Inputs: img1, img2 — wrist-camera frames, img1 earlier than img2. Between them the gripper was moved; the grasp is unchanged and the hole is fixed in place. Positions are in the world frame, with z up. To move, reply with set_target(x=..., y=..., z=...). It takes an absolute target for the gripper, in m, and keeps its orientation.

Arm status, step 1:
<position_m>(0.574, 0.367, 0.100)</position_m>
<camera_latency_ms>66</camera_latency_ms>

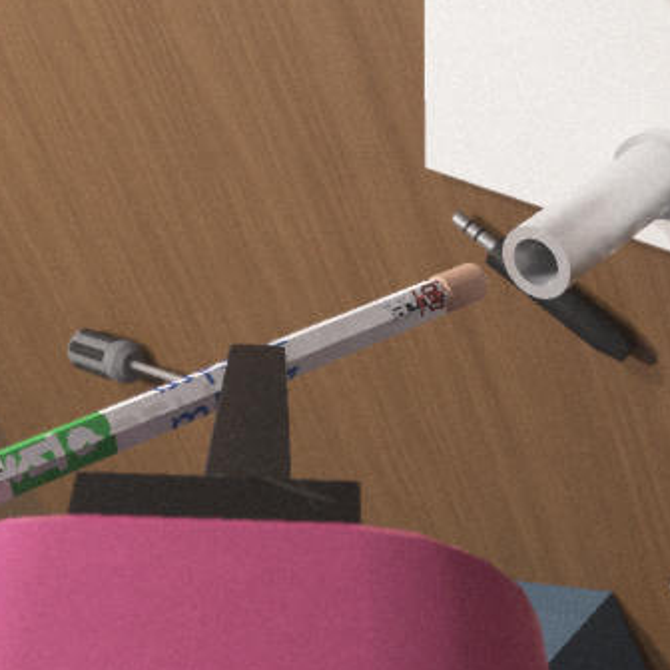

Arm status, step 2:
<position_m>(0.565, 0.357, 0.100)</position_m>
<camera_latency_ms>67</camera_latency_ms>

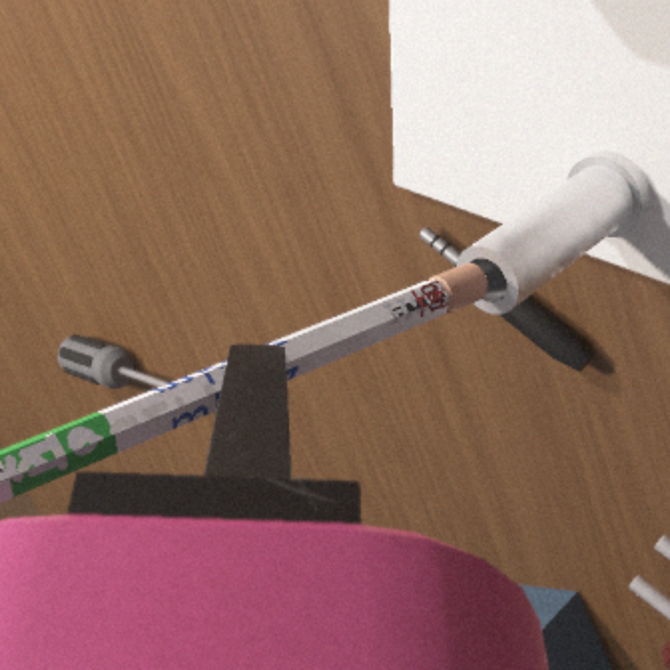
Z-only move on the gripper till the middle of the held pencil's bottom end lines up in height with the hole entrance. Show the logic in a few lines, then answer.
Now at (0.565, 0.357, 0.100)
Move by (0.000, 0.000, -0.002)
x: 0.565 + 0.000 = 0.565
y: 0.357 + 0.000 = 0.357
z: 0.100 - 0.002 = 0.098
Answer: set_target(x=0.565, y=0.357, z=0.098)
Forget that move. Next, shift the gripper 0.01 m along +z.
set_target(x=0.565, y=0.357, z=0.110)
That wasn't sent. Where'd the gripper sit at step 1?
(0.574, 0.367, 0.100)
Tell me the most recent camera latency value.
67 ms
